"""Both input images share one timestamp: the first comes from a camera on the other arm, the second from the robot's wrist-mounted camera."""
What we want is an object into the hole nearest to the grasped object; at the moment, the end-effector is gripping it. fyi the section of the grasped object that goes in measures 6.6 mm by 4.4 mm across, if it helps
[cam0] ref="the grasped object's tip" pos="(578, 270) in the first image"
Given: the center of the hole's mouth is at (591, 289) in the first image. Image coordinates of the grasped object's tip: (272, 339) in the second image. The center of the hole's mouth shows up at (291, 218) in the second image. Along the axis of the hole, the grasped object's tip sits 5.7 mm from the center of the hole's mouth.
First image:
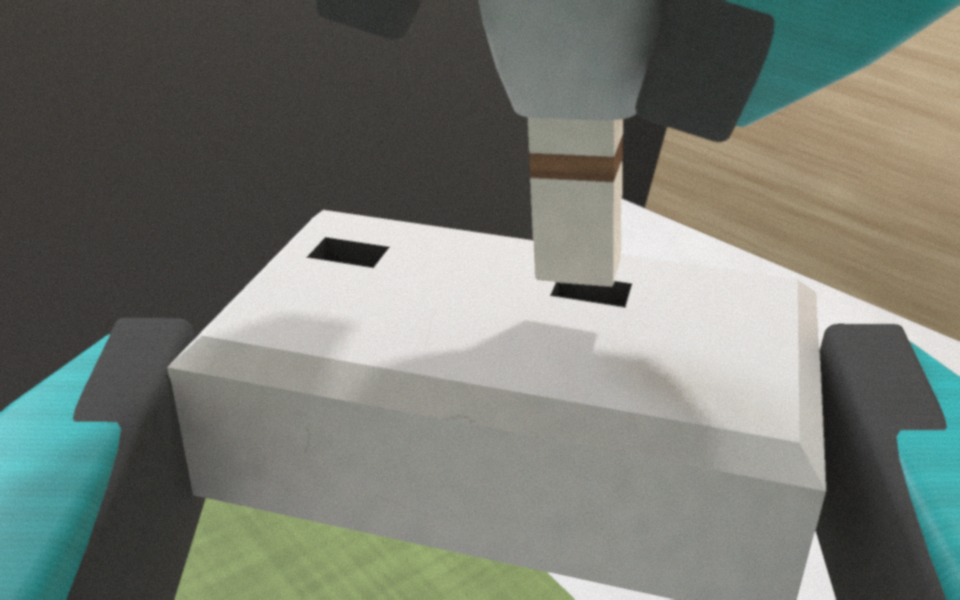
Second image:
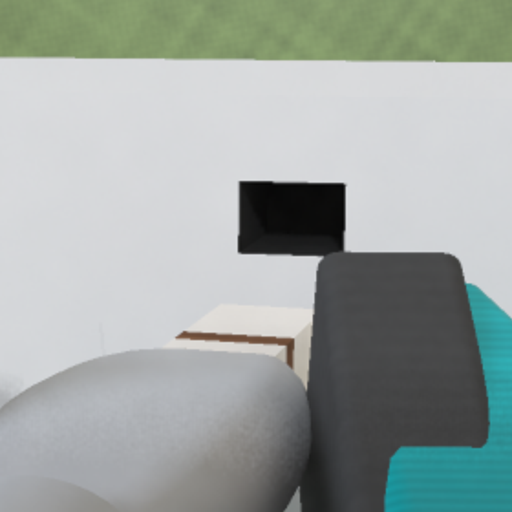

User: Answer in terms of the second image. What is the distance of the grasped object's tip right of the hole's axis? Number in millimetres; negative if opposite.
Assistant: -0.5
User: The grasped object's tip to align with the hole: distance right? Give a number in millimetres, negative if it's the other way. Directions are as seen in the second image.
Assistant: 0.5
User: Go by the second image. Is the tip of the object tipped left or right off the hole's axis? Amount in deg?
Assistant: Right, 5°
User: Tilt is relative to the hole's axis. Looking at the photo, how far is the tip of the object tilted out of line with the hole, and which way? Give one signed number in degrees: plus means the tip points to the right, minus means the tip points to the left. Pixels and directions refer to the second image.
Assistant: 5°
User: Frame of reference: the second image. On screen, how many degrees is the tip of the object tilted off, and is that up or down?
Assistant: 3°, up
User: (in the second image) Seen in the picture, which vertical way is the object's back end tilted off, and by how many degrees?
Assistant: Down, 3°
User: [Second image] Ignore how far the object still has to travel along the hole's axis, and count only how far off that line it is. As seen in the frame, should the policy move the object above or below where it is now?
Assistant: Above
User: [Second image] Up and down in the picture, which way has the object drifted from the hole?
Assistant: Down
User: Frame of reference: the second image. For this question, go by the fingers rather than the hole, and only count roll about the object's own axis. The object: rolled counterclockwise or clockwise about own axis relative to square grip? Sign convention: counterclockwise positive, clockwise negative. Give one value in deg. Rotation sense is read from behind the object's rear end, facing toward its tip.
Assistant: 0
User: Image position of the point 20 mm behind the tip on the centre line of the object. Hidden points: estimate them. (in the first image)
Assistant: (574, 40)
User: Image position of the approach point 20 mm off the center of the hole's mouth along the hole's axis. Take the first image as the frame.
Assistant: (611, 83)
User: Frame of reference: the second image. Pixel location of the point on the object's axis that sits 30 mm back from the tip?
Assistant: (139, 461)
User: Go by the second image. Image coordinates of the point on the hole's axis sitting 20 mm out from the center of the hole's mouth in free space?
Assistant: (248, 249)
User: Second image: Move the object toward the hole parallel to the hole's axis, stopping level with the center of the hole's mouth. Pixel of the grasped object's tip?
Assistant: (283, 327)
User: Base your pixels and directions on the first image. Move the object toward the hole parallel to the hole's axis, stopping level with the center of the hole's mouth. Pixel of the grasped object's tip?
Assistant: (573, 327)
